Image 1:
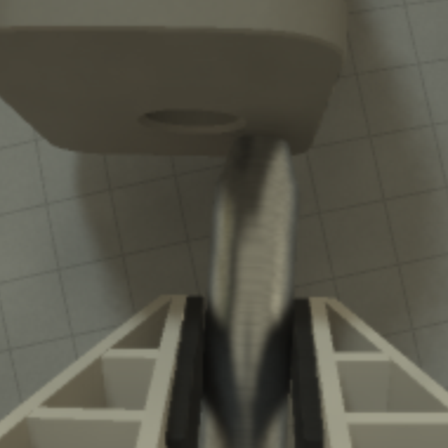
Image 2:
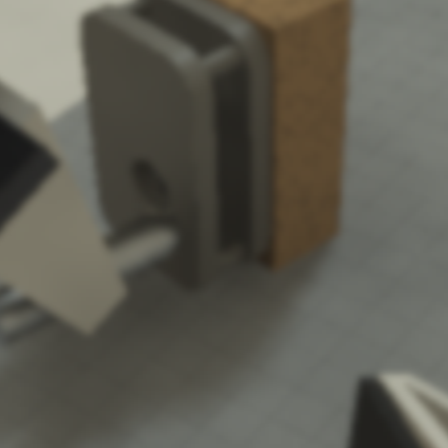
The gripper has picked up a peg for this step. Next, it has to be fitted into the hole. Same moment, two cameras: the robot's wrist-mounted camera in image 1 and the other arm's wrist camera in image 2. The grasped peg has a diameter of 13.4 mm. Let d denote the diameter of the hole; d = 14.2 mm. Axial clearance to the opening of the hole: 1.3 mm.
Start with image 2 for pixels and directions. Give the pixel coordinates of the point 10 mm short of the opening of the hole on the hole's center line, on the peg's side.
(119, 204)
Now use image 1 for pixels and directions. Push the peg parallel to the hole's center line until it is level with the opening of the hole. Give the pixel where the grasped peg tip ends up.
(261, 133)
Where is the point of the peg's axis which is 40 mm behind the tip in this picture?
(244, 403)
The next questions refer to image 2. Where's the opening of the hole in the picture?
(150, 187)
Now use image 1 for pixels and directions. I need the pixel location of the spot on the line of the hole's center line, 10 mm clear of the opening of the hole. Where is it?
(188, 189)
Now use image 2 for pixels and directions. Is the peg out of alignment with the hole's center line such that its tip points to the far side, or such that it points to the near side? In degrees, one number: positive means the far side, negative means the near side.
-2
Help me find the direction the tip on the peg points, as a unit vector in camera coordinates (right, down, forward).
[0.79, -0.46, 0.40]
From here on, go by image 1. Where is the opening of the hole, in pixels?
(191, 122)
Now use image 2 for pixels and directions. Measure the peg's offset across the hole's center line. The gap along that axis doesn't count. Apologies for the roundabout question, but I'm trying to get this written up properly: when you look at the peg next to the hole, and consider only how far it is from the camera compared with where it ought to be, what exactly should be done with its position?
Move it farther from the camera
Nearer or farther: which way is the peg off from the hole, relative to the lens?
Nearer
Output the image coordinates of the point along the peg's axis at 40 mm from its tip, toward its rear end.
(39, 297)
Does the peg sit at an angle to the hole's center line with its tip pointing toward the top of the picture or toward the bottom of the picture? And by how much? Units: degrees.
down, 1 degree
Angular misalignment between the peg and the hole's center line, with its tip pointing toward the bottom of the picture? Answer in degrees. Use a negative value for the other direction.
1
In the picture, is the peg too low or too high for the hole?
It's too low in the picture.
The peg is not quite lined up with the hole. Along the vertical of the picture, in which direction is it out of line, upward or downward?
Downward
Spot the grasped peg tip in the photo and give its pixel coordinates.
(173, 228)
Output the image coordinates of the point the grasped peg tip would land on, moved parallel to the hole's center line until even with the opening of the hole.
(177, 226)
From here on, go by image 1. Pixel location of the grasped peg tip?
(261, 141)
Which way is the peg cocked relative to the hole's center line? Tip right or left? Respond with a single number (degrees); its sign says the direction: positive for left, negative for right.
-2
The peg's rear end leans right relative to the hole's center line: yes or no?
no
